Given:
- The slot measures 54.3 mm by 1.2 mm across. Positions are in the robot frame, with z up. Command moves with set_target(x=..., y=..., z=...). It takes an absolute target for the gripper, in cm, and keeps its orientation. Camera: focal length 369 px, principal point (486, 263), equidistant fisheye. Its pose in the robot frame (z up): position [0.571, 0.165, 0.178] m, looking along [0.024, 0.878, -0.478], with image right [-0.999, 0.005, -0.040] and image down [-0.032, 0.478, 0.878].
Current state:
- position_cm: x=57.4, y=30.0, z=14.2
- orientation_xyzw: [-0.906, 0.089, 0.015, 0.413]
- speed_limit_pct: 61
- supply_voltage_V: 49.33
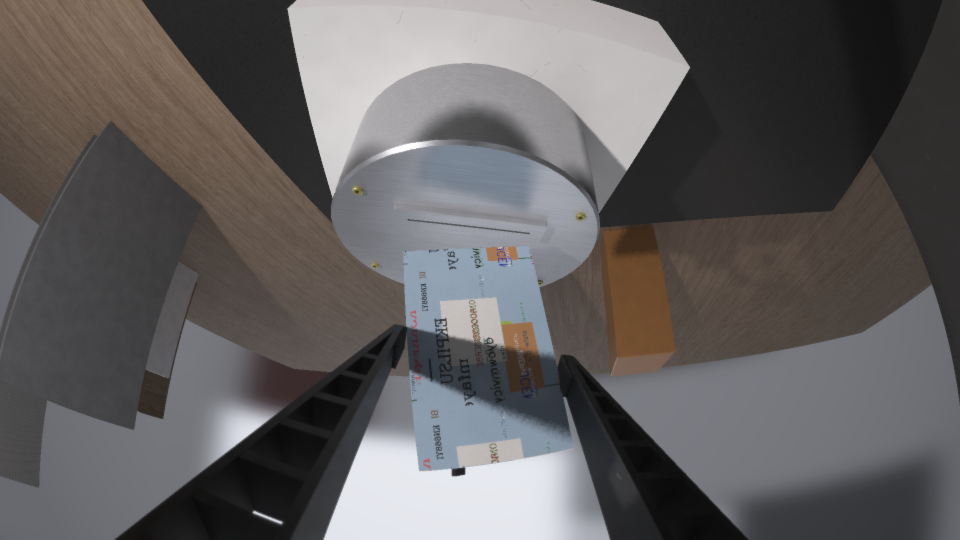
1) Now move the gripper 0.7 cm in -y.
set_target(x=57.4, y=29.3, z=14.2)
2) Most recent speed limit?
61%
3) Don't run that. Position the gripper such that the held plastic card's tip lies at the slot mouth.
set_target(x=57.4, y=30.0, z=13.1)
